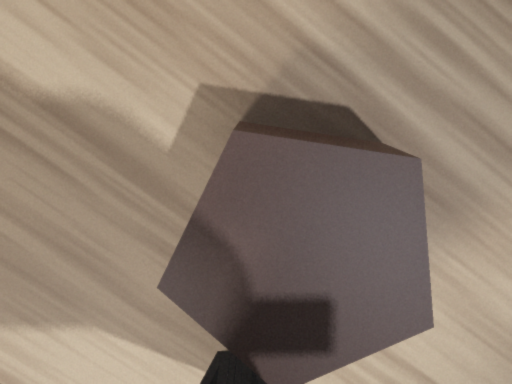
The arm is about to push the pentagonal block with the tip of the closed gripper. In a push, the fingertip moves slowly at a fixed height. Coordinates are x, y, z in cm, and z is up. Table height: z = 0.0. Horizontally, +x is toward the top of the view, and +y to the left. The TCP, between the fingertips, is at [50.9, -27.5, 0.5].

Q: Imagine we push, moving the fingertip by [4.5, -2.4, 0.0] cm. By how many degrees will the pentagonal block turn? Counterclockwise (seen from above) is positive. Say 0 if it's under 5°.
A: 30
